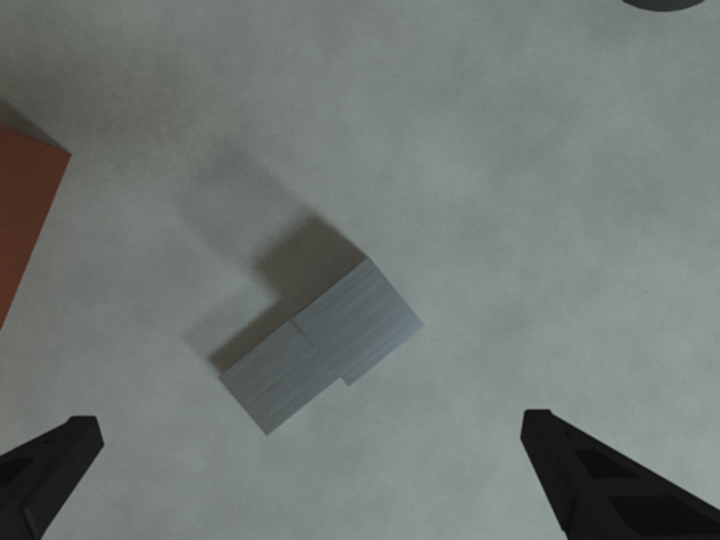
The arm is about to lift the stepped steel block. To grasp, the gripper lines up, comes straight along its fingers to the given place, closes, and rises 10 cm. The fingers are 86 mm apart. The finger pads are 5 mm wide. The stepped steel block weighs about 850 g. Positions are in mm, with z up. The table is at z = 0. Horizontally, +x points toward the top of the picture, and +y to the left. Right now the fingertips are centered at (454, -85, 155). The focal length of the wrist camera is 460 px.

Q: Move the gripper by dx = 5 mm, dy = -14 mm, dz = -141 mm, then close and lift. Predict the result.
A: It's held firmly, and lifts cleanly.

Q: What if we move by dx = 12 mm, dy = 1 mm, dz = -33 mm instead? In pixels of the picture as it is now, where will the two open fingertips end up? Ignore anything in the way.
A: (162, 339) and (475, 335)

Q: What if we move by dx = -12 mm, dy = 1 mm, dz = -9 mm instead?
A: (122, 464) and (503, 459)

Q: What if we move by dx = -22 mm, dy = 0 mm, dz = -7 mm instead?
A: (121, 517) and (508, 511)

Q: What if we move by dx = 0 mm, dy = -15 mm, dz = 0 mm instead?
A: (175, 429) and (593, 423)
